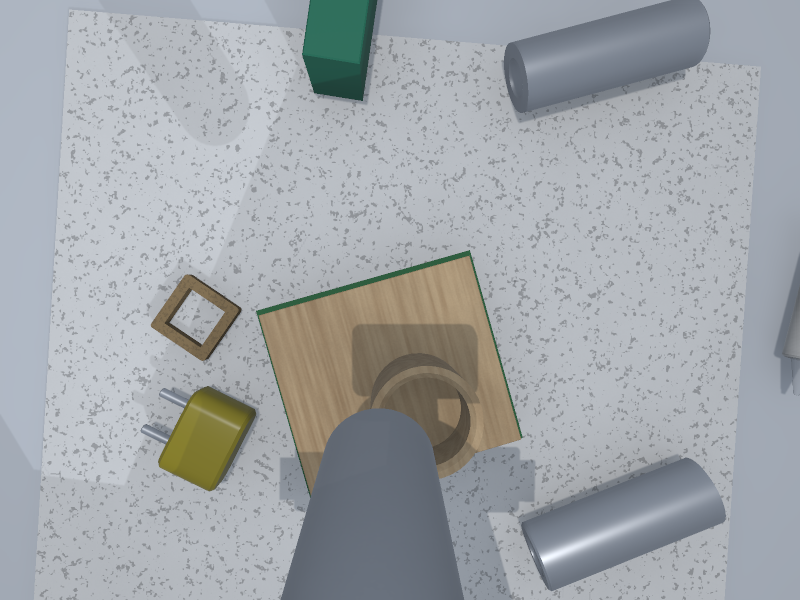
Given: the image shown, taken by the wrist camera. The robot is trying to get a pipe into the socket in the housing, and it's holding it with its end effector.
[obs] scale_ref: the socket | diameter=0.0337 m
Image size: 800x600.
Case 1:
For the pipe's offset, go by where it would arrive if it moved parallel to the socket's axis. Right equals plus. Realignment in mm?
18.0 mm
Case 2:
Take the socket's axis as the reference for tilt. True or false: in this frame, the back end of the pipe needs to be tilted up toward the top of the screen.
True
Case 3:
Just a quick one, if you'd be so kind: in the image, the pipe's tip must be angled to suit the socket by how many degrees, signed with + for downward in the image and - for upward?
+6°
